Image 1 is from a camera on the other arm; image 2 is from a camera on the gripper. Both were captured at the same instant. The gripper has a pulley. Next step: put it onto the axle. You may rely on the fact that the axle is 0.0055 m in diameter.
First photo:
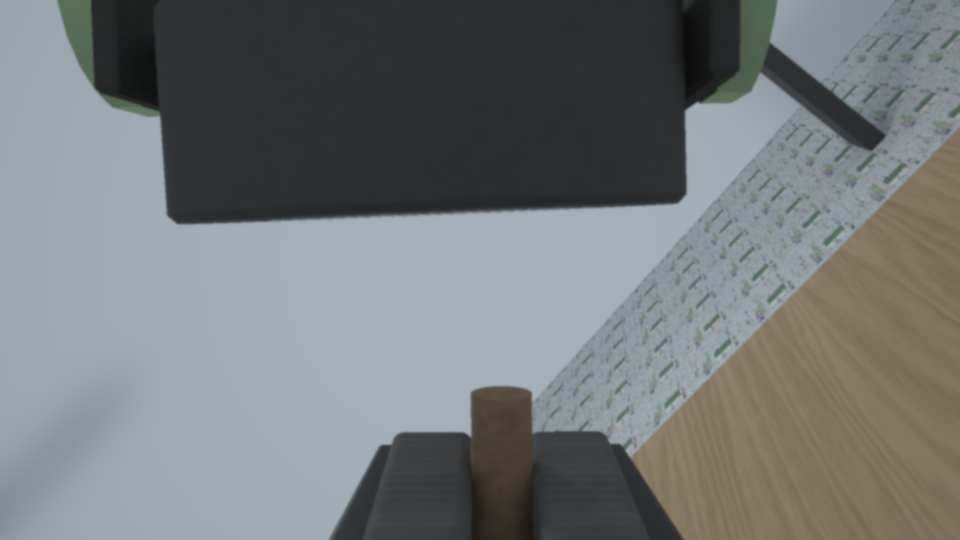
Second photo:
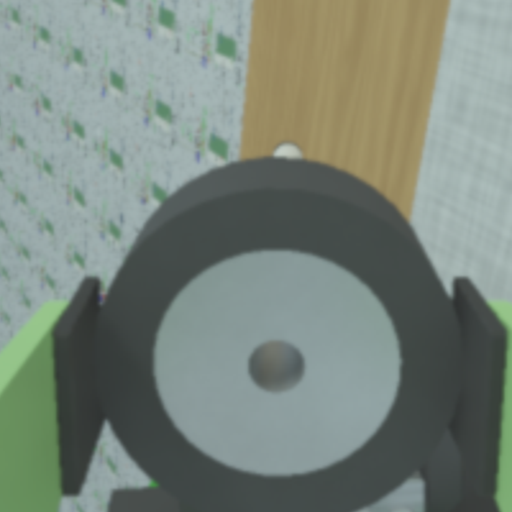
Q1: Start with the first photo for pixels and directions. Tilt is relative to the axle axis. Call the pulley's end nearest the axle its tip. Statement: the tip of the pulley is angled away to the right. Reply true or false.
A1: true
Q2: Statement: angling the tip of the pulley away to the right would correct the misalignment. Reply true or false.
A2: false
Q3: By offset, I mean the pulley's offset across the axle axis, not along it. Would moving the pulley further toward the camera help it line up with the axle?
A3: Yes
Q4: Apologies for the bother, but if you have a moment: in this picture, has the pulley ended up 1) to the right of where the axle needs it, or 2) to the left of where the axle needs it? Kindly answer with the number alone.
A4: 2
